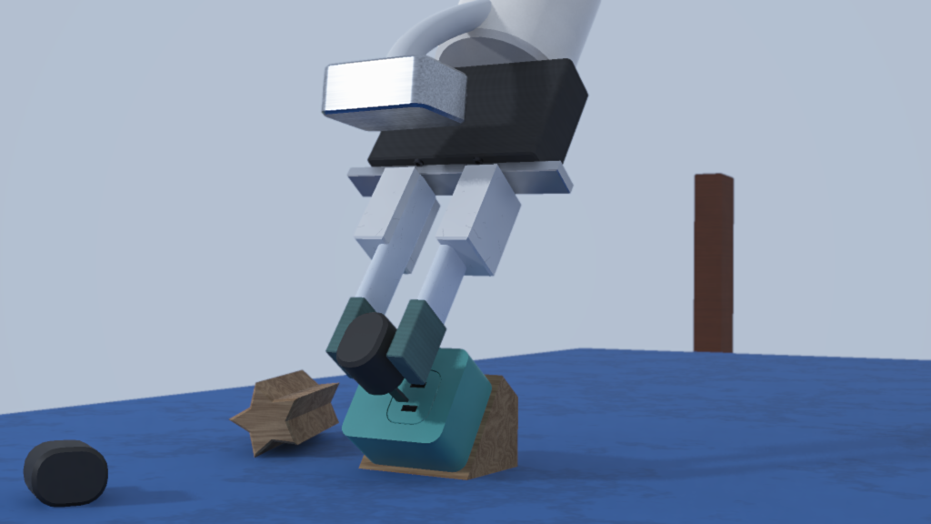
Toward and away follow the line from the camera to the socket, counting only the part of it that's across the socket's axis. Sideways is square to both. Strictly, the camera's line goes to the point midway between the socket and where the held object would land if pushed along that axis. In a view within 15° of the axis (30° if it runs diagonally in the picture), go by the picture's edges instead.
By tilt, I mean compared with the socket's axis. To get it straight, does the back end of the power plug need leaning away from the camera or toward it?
Toward the camera
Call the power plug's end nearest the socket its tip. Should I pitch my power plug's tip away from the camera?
Yes.
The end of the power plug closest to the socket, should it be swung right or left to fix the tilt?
It should be swung left.
